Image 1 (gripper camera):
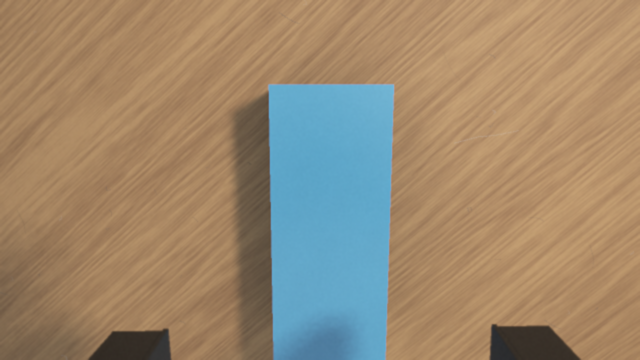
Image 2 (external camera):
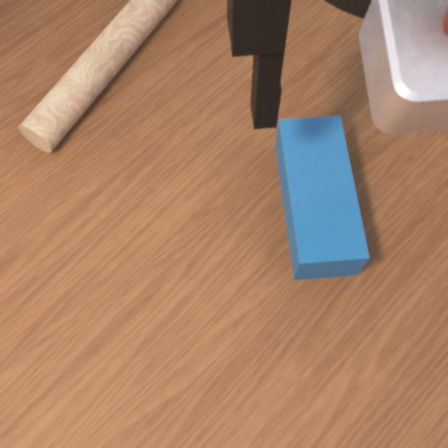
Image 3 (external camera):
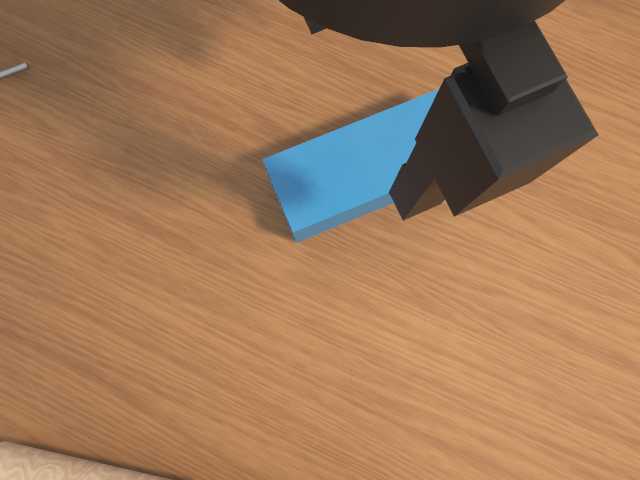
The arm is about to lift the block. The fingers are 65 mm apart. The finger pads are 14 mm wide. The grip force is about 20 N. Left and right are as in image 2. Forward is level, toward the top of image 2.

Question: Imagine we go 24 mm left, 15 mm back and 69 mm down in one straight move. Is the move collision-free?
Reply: No.
